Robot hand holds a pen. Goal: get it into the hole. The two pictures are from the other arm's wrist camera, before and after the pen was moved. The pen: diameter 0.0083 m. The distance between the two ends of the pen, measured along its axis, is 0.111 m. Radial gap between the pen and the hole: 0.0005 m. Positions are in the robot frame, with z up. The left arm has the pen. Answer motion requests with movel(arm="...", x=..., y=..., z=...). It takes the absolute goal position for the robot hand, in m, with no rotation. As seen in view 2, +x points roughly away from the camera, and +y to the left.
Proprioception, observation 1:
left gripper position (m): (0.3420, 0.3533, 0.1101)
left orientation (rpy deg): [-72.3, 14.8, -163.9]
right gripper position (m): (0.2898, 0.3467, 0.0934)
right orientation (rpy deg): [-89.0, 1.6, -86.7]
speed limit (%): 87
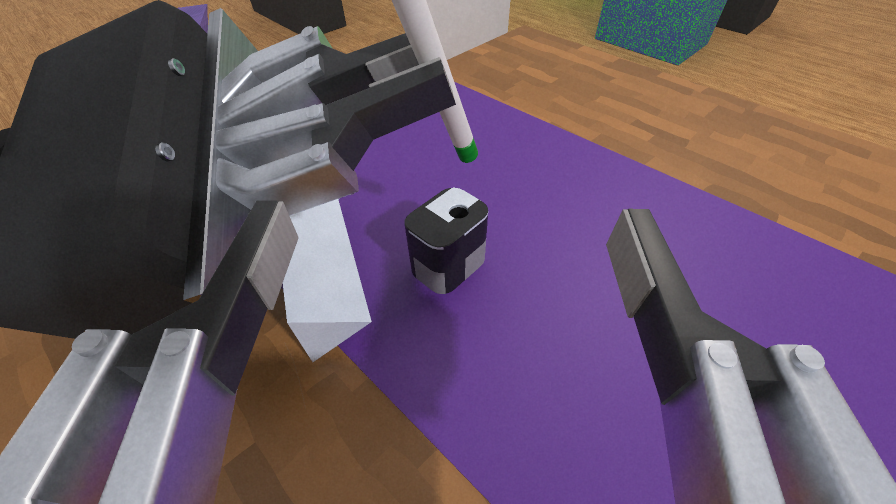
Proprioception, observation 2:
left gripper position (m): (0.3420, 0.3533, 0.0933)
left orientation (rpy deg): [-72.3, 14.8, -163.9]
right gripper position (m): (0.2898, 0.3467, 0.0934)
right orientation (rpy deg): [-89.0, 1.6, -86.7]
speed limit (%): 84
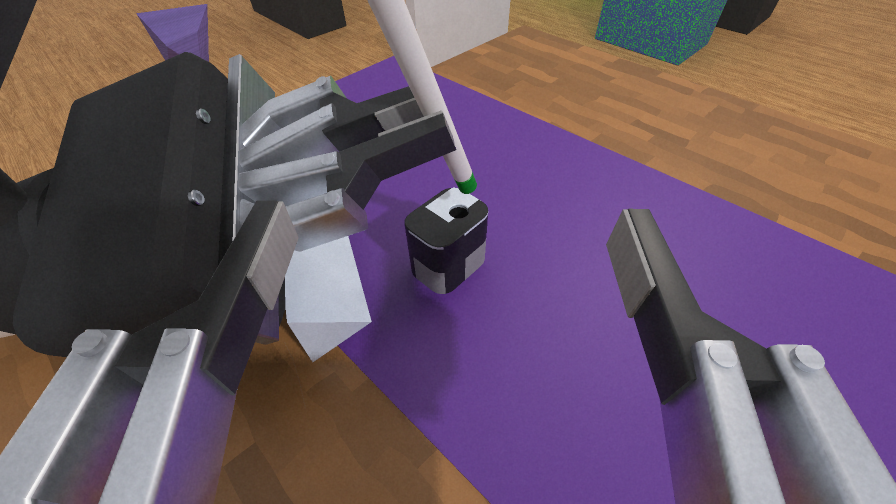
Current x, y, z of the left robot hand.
(0.3420, 0.3533, 0.0933)
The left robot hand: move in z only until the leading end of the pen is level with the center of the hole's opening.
movel(arm="left", x=0.3420, y=0.3533, z=0.0796)
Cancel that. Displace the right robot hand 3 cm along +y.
movel(arm="right", x=0.2898, y=0.3767, z=0.0934)
